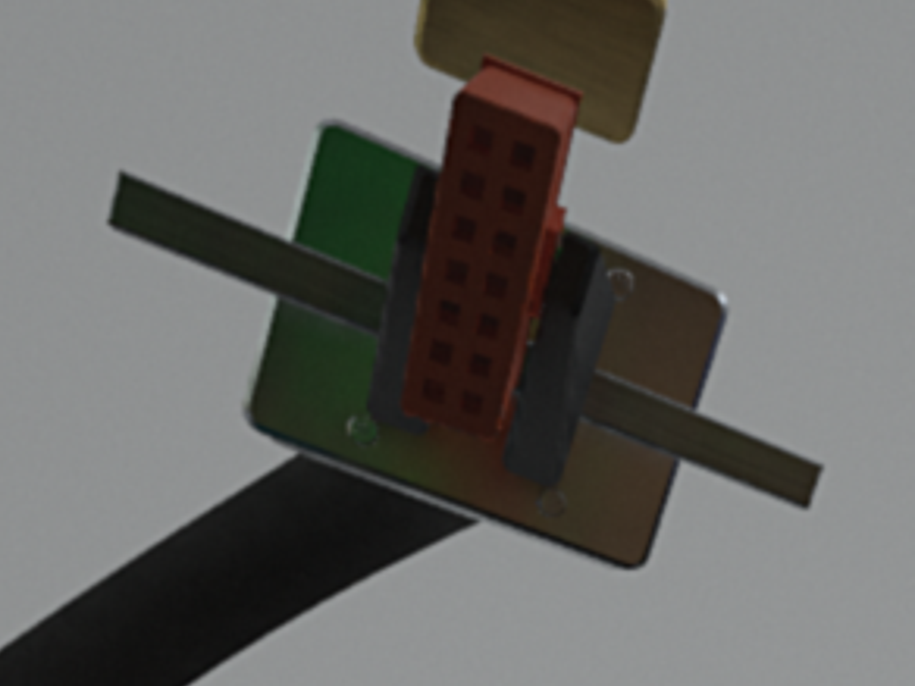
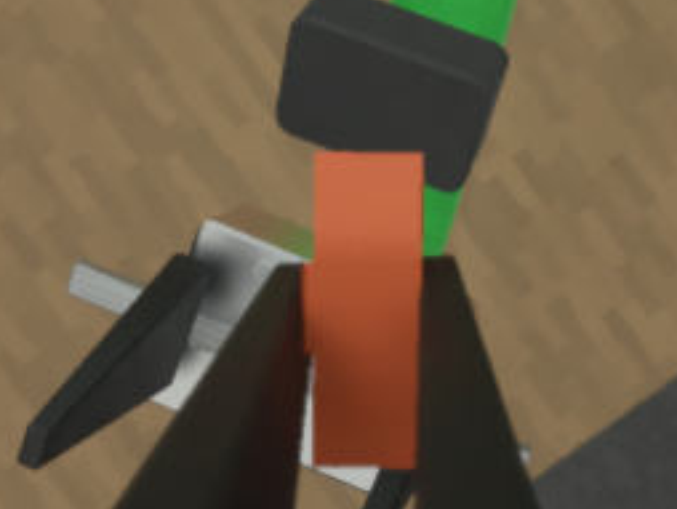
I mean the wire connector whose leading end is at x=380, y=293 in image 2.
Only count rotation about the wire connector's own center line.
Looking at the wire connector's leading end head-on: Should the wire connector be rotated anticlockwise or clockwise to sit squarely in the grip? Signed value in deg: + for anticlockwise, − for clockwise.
-4
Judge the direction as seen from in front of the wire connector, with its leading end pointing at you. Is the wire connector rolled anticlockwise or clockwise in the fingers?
anticlockwise
